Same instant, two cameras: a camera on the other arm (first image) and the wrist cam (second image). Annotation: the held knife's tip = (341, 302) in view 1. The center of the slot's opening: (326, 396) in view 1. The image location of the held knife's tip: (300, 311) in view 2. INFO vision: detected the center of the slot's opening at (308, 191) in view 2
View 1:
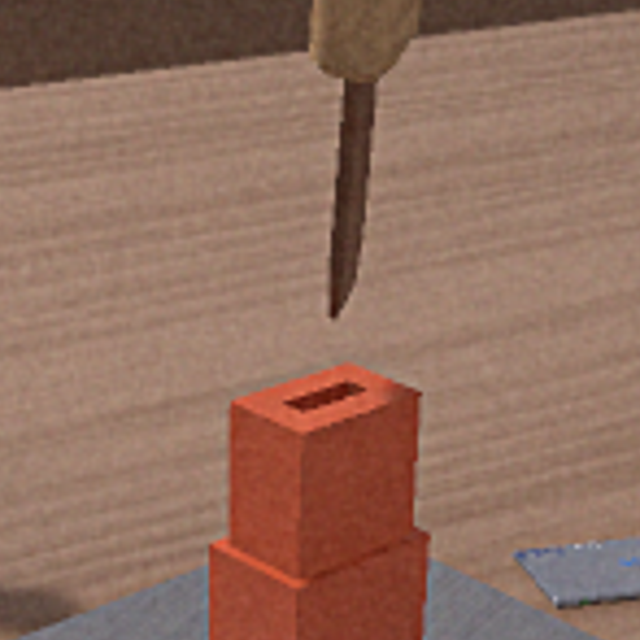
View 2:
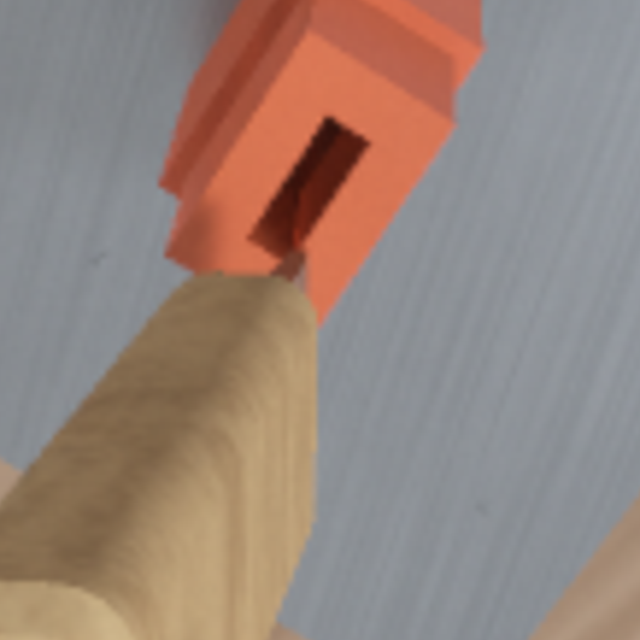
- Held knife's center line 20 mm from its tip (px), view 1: (352, 175)
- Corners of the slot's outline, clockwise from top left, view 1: (281, 403), (348, 380), (370, 390), (303, 412)
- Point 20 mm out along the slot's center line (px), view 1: (331, 265)
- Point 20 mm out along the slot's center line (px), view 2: (298, 262)
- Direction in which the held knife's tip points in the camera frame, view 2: [0.13, -0.32, 0.94]
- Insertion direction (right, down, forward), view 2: [0.06, -0.45, 0.89]
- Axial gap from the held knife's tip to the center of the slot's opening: 12.2 mm
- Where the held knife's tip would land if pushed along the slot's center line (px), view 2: (306, 266)
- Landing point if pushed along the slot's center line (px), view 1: (338, 379)
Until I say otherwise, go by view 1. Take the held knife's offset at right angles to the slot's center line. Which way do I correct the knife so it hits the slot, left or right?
left
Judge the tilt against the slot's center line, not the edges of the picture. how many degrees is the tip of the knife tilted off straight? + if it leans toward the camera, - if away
-9°
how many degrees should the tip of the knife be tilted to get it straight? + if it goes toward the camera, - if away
+9°
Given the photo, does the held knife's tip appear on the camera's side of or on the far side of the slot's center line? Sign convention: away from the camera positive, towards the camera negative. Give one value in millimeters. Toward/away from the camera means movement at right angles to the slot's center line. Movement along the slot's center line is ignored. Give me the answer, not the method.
6.8
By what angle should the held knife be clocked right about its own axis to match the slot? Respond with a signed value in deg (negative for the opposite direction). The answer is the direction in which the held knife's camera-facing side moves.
-32
